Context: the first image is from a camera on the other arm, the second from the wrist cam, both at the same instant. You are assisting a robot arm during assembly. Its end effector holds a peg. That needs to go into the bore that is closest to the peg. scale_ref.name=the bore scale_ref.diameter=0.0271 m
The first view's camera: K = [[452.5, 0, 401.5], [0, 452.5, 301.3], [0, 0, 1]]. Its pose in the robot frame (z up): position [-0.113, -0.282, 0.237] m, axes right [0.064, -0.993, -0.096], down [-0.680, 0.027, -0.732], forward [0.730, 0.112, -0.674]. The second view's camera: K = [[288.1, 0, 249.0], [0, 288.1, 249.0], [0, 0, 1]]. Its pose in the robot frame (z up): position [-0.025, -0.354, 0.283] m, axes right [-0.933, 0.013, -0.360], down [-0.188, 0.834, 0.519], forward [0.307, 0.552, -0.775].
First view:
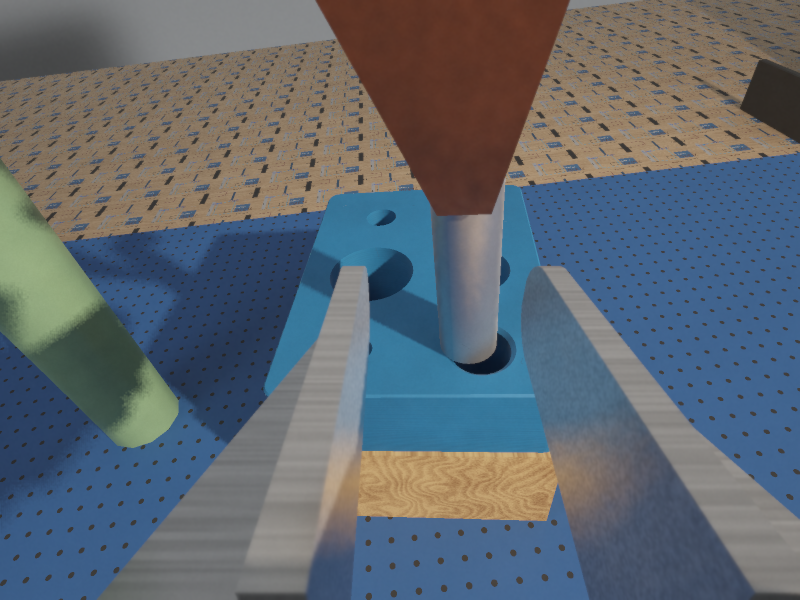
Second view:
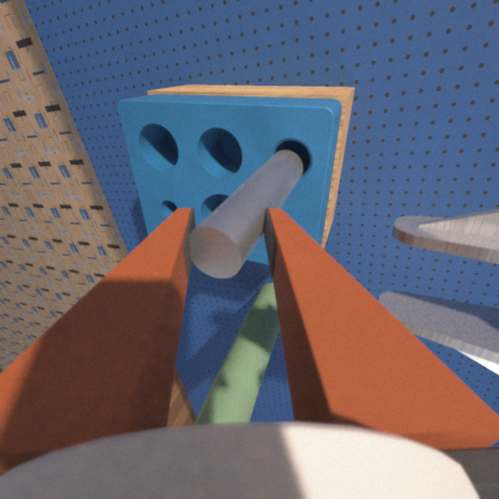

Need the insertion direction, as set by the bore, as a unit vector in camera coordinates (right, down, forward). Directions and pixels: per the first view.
[0.10, 0.73, 0.67]
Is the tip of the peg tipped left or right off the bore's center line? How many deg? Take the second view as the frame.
0°
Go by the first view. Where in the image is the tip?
[468, 341]
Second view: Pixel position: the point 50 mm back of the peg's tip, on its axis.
[263, 194]
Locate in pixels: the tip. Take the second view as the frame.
[285, 168]
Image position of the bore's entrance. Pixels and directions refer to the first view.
[480, 347]
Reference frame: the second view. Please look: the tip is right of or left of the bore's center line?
left
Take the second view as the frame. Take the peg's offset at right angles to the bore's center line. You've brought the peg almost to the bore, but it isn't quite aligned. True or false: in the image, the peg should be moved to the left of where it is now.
False
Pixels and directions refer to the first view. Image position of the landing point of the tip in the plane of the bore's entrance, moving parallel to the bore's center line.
[468, 342]
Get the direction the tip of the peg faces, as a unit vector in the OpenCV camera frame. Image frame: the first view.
[0.11, 0.73, 0.68]
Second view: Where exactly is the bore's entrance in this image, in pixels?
[290, 160]
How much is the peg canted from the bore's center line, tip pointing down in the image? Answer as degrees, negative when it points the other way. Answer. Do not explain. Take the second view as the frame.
-1
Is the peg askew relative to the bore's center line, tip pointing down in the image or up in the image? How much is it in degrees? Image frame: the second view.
up, 1°
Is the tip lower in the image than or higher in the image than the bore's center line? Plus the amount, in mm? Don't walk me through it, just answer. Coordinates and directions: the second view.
lower, 5.3 mm
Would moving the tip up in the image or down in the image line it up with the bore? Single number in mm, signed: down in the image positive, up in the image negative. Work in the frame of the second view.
-5.3
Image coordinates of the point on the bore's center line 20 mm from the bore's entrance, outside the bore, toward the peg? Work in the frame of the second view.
[282, 169]
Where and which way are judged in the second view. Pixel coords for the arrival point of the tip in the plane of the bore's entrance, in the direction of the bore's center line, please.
[285, 167]
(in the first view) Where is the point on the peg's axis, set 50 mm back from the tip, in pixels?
[467, 252]
